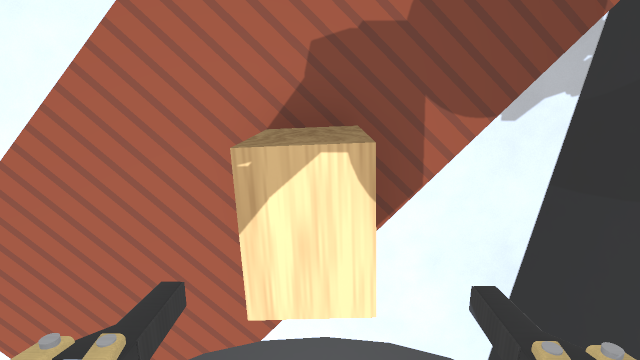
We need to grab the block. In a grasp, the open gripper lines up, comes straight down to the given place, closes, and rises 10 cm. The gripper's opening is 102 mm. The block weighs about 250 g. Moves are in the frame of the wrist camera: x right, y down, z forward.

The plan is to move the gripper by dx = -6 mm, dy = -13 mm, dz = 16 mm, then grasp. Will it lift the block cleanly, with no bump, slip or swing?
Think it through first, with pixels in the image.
Open fingertips: (185, 249) and (436, 252)
Their height above the table: 98 mm
Way in: clear.
Between the pads: nothing. They close 11 mm short of it.
Answer: No.

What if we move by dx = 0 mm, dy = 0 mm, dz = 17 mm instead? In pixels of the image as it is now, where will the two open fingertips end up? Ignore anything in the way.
(201, 280) and (451, 283)
